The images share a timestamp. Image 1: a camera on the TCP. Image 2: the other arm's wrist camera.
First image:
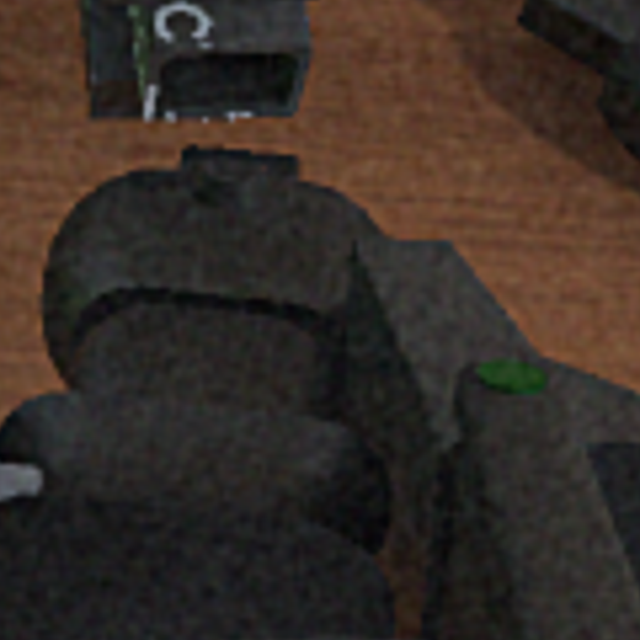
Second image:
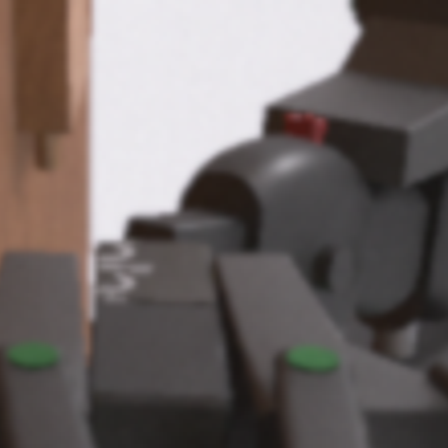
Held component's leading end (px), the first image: (239, 184)
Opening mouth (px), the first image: (226, 83)
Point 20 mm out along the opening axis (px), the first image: (247, 235)
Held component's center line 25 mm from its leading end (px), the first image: (224, 269)
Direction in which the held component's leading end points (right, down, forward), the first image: [0.17, -0.37, 0.92]
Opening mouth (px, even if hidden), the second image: (149, 312)
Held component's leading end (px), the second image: (144, 269)
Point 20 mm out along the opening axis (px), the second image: (147, 249)
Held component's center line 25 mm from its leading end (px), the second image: (247, 256)
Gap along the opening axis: 13 mm
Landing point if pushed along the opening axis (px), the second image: (145, 312)
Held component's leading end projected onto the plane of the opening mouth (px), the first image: (225, 86)
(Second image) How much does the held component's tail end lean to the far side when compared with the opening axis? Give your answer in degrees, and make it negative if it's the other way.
18
